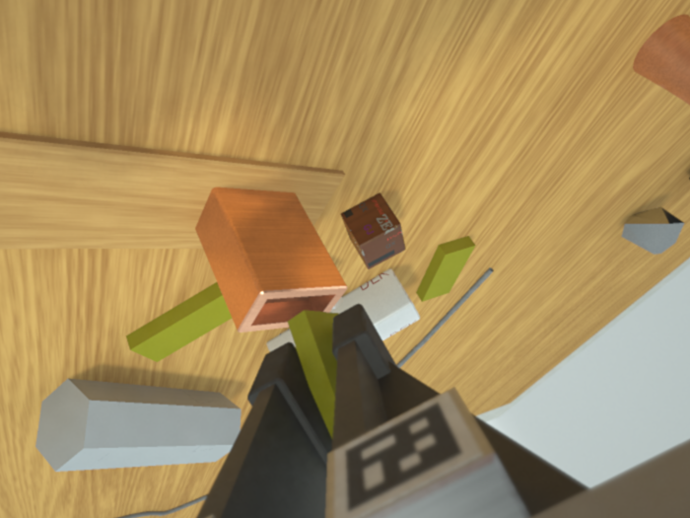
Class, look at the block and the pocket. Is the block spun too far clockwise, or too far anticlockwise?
clockwise
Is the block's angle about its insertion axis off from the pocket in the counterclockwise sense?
No.
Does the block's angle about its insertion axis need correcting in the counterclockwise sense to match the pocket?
Yes.
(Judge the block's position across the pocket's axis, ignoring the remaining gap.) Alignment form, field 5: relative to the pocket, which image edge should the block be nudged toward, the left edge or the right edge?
Left edge
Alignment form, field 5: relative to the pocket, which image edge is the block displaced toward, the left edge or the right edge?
Right edge
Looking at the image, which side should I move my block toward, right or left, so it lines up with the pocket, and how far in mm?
Left, 5.1 mm
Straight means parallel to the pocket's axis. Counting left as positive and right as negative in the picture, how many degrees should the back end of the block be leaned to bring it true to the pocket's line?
-6°
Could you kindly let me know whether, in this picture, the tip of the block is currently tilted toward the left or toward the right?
The tip is tilted toward the right.
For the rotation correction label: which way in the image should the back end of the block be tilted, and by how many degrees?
Right, 6°
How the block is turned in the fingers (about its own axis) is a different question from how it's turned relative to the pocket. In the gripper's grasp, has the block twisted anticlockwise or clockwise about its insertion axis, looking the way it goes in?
Anticlockwise
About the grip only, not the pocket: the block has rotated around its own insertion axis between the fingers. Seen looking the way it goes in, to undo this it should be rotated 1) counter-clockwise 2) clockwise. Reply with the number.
2
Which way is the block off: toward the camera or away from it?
Toward the camera, 7.0 mm.
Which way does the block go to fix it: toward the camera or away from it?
Away from the camera, 7.0 mm.
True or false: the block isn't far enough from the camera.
True
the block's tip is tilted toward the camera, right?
yes
